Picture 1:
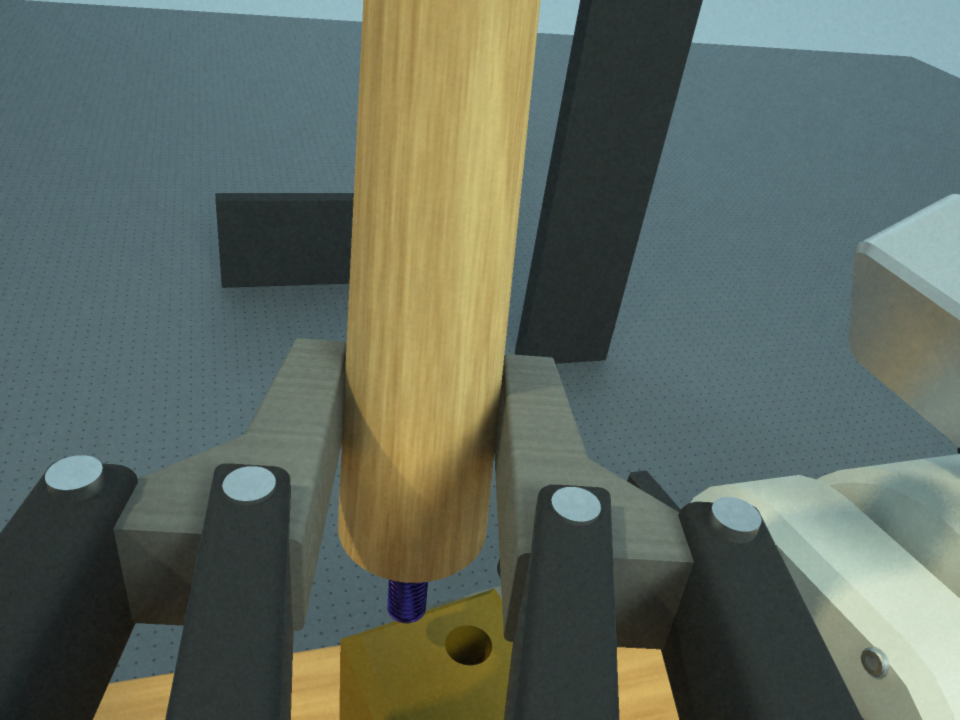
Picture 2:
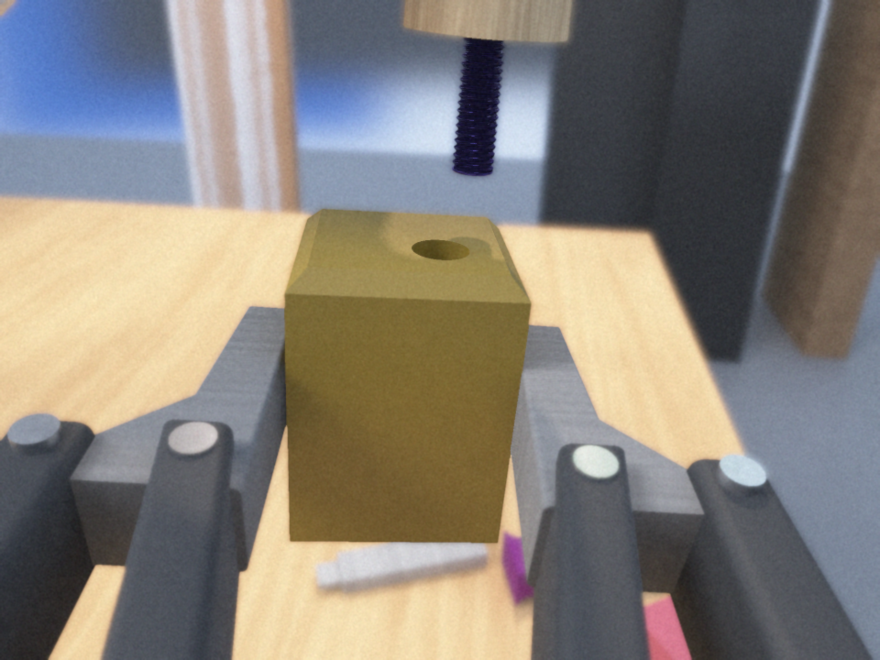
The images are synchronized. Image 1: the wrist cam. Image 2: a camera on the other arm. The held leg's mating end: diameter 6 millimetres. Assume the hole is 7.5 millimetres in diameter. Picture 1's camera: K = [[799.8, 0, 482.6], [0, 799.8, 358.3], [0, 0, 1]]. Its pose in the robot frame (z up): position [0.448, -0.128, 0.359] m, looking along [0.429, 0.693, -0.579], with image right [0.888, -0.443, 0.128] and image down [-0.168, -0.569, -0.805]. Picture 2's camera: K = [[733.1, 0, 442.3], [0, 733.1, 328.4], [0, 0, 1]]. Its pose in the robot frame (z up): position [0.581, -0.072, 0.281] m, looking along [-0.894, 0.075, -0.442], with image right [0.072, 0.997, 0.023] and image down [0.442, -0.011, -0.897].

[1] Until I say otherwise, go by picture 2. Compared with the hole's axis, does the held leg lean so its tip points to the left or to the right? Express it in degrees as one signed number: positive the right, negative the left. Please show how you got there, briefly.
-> Tip at (472, 171)
10 mm back along its center line: (479, 94)
If it were straight, that would be at (479, 94)
The difference has a component of 0.1 px to the right
At about 7.76 px/mm, that's 0.1 / 7.76 = 0.0 mm
Its tail end leans asin(0.0 / 10) = 0° that way
So: 0
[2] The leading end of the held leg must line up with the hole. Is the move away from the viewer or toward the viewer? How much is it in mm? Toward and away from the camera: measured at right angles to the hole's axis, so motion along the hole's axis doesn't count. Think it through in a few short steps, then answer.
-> Picture 2: tip at (472, 171), hole at (440, 249)
Picture 1: tip at (406, 608), hole at (468, 644)
Let g be the gap along the axis, d the offset away from picture 2's camera, and s the offset to the right in picture 2
s ≈ 3.2 mm
In picture 2 it looks 10.8 mm out along the axis: 0.94 g + 0.34 d - 0.01 s = 10.8
In picture 1 it looks -10.1 mm across the axis (right is positive): -0.89 d - 0.45 s = -10.1
Solving: g = 8.0 mm, d = 9.7 mm
So: toward, 9.7 mm
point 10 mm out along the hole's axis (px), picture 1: (475, 602)
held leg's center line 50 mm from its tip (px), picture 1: (427, 324)
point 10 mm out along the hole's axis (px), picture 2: (446, 172)
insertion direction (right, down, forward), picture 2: [-0.08, 0.90, 0.44]
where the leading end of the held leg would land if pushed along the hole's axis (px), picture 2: (466, 228)
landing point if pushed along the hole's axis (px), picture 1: (403, 642)
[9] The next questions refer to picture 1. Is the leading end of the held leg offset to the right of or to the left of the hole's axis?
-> left
